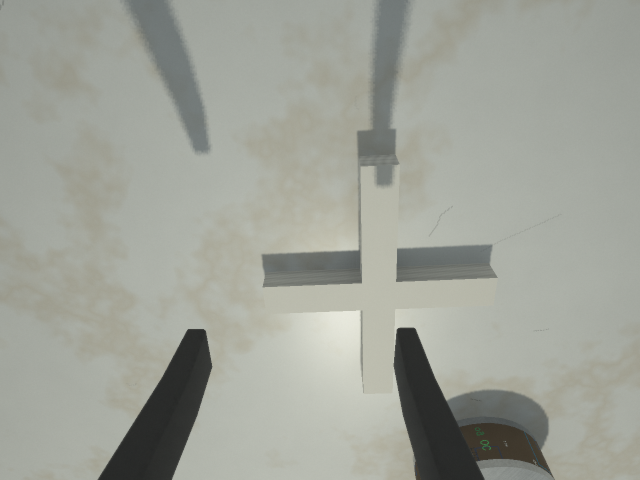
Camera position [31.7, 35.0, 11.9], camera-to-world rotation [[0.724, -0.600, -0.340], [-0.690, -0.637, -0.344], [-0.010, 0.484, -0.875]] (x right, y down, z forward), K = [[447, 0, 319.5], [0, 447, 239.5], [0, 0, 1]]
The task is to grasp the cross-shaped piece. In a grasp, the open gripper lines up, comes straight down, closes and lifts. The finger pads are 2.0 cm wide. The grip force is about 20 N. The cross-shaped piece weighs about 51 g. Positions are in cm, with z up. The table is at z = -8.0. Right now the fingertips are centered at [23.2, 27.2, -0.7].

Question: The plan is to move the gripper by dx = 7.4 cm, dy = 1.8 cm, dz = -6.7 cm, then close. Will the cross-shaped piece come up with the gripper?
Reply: No

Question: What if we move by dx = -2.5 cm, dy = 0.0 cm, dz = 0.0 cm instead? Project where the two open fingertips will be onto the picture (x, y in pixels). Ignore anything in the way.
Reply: [168, 382] and [345, 381]

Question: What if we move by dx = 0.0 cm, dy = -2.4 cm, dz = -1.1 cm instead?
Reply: [260, 363] and [428, 362]

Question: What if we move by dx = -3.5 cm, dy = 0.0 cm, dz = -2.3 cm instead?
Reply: [170, 354] and [325, 353]

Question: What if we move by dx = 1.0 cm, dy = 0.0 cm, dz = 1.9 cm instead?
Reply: [215, 374] and [425, 373]
